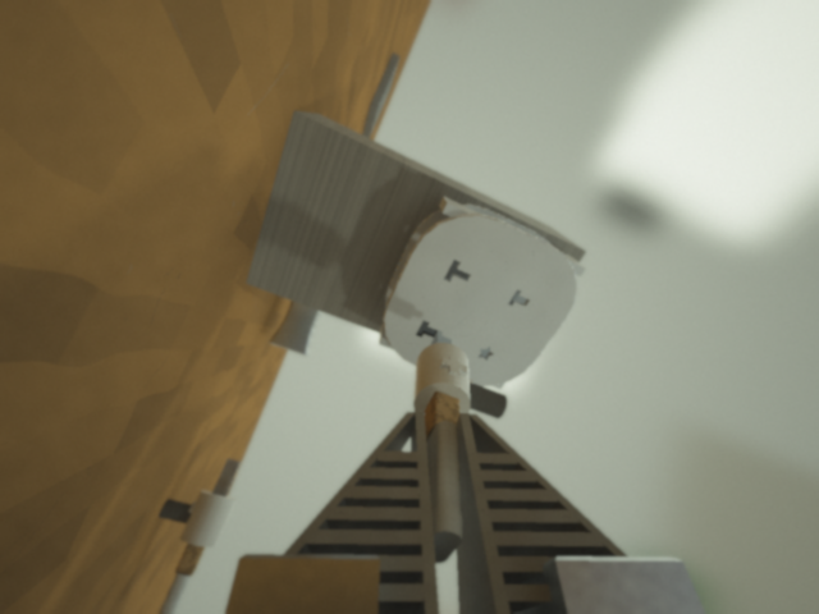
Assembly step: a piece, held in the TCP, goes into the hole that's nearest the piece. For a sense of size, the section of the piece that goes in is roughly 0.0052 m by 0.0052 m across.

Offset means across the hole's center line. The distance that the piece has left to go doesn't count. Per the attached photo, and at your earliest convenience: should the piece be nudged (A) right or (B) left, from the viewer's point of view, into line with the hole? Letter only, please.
B
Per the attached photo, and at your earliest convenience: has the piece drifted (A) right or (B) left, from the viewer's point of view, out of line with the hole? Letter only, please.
A
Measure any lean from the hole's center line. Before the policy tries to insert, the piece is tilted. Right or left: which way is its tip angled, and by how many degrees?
Right, 6 degrees
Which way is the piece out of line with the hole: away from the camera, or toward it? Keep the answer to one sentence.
It is out of line toward the camera.
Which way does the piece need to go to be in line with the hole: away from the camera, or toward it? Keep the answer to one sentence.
It needs to go away from the camera.
